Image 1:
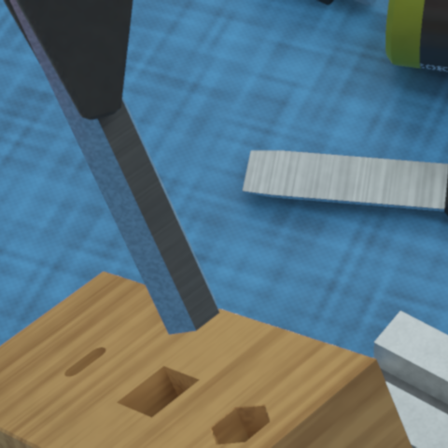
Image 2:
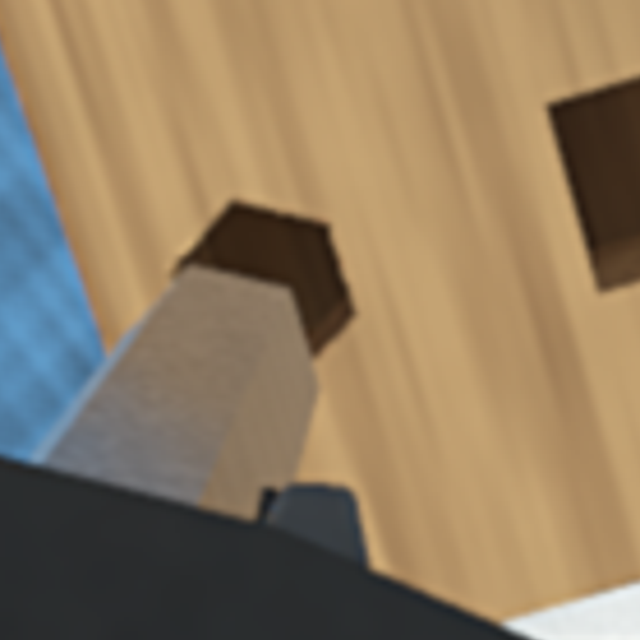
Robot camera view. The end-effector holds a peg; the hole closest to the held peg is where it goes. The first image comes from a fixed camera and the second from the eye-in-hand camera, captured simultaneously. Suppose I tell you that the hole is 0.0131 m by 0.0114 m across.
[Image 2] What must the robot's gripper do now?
It's lined up and straight, so guide it straight in.
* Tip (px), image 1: (192, 316)
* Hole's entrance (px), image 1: (240, 424)
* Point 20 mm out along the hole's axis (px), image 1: (202, 342)
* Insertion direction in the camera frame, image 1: [0.34, 0.83, 0.44]
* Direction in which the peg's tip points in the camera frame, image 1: [0.35, 0.83, 0.43]
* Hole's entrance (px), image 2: (263, 293)
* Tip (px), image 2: (220, 363)
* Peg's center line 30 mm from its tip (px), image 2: (164, 475)
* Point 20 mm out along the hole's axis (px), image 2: (236, 342)
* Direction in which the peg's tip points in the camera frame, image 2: [-0.03, -0.29, 0.96]
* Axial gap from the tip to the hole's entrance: 26.1 mm
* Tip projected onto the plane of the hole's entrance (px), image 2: (258, 296)
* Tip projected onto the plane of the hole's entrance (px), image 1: (241, 424)
